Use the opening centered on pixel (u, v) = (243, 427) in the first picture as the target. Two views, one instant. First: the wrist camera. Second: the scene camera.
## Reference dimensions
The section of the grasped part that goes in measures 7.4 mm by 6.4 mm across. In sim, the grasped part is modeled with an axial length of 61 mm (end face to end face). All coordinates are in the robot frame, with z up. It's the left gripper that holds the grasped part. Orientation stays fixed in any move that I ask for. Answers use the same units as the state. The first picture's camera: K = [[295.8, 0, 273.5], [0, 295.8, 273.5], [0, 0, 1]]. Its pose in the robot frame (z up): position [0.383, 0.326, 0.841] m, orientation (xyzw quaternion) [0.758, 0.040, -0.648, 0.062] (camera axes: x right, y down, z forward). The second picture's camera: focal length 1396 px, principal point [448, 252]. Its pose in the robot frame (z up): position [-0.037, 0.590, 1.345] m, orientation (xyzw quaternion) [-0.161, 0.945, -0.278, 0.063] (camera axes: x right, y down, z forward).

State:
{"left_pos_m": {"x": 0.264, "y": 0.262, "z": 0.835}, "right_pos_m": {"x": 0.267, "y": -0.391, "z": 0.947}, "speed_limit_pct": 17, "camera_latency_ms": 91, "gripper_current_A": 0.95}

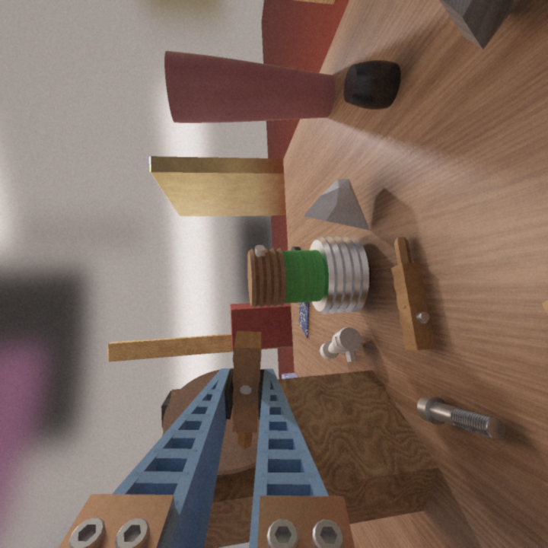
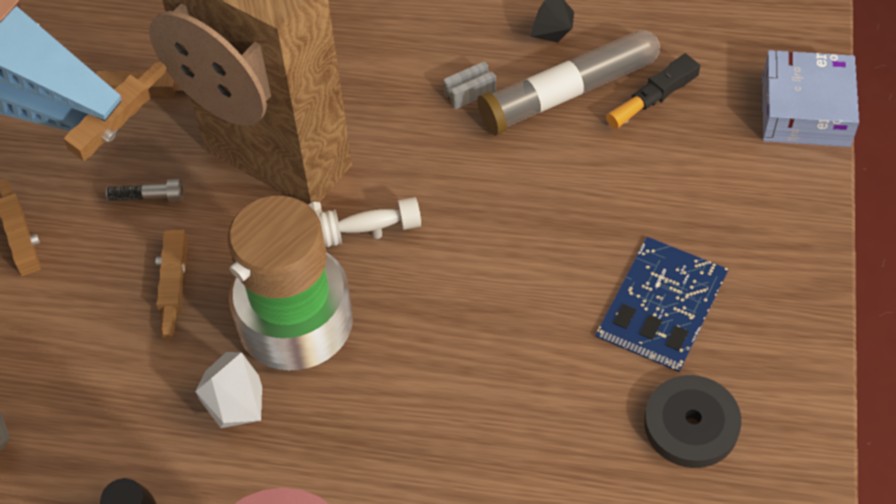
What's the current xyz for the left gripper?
{"x": 0.264, "y": 0.262, "z": 0.835}
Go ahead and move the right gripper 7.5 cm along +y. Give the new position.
{"x": 0.267, "y": -0.316, "z": 0.947}
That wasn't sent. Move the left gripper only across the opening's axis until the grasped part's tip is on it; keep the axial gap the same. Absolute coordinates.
{"x": 0.252, "y": 0.265, "z": 0.835}
